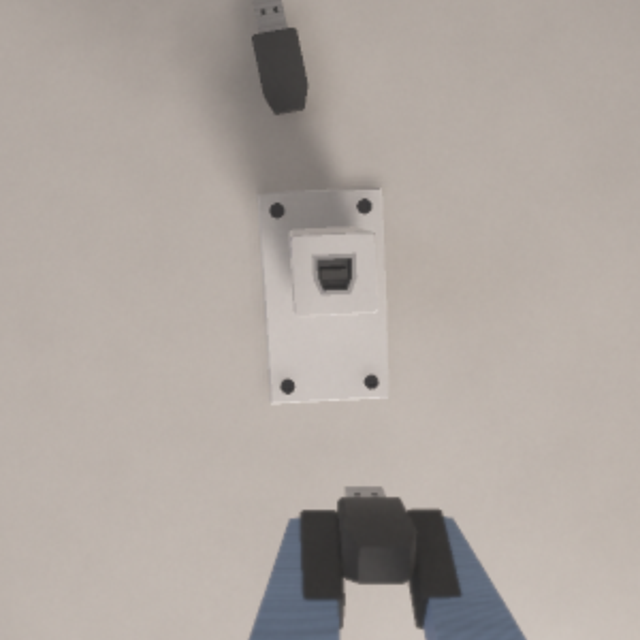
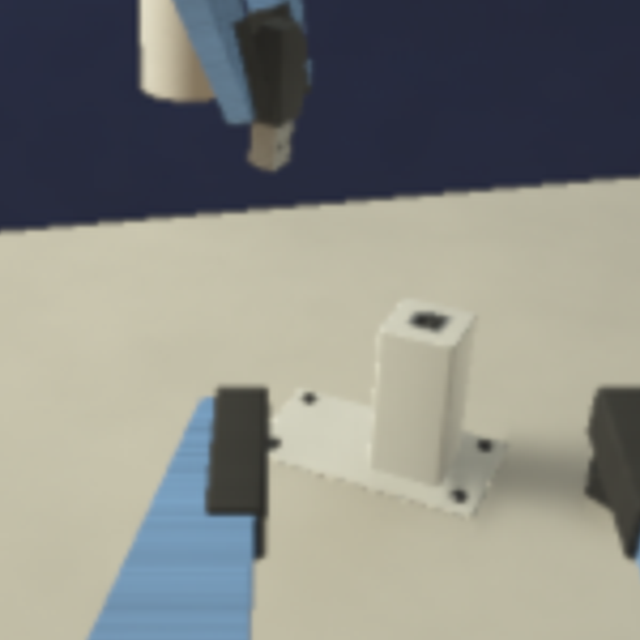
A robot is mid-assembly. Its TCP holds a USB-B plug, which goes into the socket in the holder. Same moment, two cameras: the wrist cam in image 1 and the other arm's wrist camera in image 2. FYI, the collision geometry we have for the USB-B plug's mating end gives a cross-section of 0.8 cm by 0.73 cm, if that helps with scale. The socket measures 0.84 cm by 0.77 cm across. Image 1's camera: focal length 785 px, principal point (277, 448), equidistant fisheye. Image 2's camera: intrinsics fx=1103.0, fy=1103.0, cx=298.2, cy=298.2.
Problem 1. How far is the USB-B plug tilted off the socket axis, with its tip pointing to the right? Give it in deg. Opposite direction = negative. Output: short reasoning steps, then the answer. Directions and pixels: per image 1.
Tip at (362, 502)
30 mm back along its center line: (379, 554)
If it were straight, that would be at (378, 565)
The difference has a component of 1.1 px to the right
At about 5.63 px/mm, that's 1.1 / 5.63 = 0.2 mm
Its back end leans asin(0.2 / 30) = 0° that way
Answer: 0

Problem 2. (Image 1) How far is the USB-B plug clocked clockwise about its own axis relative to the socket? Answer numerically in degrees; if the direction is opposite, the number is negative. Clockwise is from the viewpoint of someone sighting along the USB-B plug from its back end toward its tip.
3

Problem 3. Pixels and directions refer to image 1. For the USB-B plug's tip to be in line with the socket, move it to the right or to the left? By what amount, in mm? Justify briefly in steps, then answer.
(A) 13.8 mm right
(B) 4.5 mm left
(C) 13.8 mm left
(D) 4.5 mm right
Tip at (362, 502), socket at (334, 274)
Gap along the axis ≈ 34.8 mm
Pushed straight in, it lands at (349, 451)
Its miss has a component of 18.4 px to the right
Scale that way ≈ 4.06 px/mm
Offset = 18.4 / 4.06 = 4.5 mm
Answer: B

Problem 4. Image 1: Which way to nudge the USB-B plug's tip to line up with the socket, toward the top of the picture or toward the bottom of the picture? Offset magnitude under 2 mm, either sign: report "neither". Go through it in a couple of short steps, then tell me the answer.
Tip at (362, 502), socket at (334, 274)
Gap along the axis ≈ 34.8 mm
Pushed straight in, it lands at (349, 451)
Its miss has a component of 178.1 px toward the bottom of the picture
Scale that way ≈ 3.98 px/mm
Offset = 178.1 / 3.98 = 44.7 mm
Answer: Up

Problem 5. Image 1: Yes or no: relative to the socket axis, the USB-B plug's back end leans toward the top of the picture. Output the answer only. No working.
Yes
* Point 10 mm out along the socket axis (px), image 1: (337, 278)
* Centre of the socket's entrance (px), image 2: (428, 321)
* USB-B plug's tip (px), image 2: (267, 162)
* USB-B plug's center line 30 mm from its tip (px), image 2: (278, 45)
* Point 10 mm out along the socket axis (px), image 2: (432, 285)
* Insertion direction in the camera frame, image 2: [-0.04, 0.89, 0.45]
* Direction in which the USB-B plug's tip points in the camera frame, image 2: [-0.10, 0.87, 0.49]
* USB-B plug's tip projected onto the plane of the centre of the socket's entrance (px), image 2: (264, 287)

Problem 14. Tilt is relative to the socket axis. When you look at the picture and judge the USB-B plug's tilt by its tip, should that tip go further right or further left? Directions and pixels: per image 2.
The tip should go further right.

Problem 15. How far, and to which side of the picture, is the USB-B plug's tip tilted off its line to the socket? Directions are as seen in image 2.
4° to the left

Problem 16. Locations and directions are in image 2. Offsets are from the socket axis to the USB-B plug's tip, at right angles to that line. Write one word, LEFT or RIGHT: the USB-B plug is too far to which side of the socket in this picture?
LEFT

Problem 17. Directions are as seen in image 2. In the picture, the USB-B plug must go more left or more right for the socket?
More right
